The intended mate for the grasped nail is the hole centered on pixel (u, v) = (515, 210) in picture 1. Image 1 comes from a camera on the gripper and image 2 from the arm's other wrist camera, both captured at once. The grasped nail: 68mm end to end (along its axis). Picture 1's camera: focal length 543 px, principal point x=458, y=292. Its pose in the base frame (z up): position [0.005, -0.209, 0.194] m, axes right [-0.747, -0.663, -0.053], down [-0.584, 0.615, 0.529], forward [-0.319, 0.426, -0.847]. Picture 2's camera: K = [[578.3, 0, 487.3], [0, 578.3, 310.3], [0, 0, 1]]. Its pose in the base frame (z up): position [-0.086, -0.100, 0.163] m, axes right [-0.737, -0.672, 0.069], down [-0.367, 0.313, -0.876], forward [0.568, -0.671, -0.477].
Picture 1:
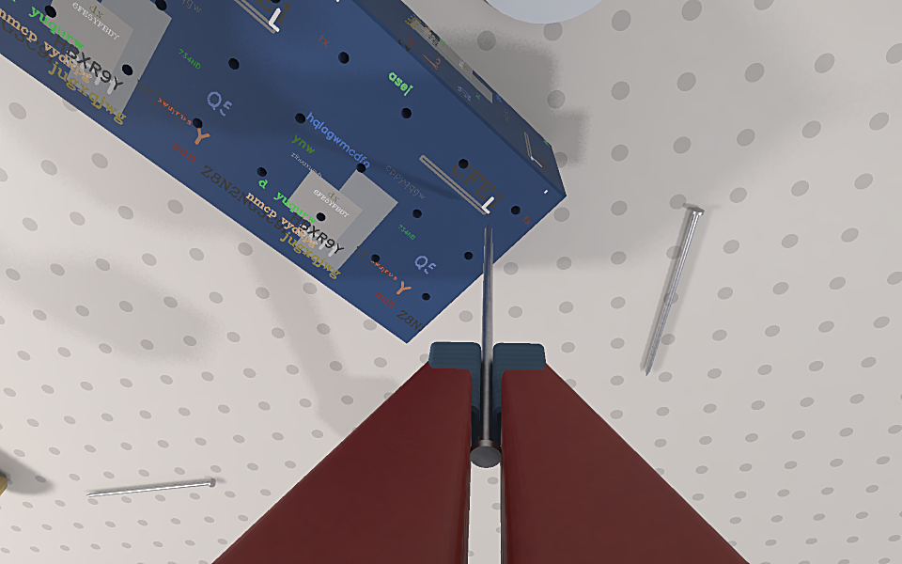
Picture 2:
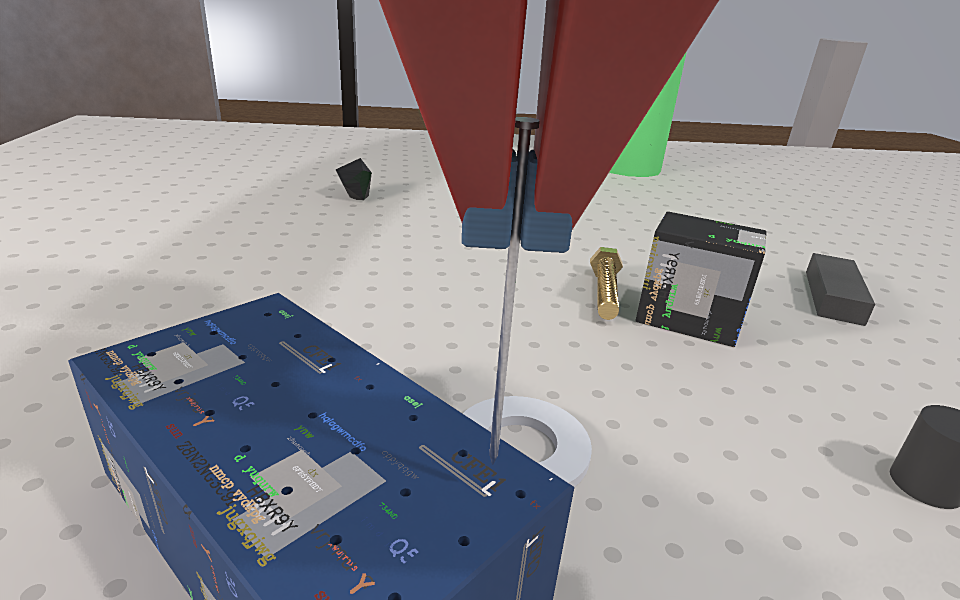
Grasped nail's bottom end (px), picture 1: x=488, y=225
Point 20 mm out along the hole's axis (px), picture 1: x=519, y=248
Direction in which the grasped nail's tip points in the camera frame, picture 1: [0.05, -0.53, 0.85]
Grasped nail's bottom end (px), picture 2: x=492, y=464
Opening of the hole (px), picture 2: x=520, y=494
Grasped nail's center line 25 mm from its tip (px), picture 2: x=502, y=362
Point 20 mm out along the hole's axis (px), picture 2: x=530, y=419
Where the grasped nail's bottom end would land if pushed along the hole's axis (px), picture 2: x=489, y=493
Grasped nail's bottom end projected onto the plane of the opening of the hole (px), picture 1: x=488, y=210
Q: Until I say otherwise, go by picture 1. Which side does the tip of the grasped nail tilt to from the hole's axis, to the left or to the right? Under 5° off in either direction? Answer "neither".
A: neither
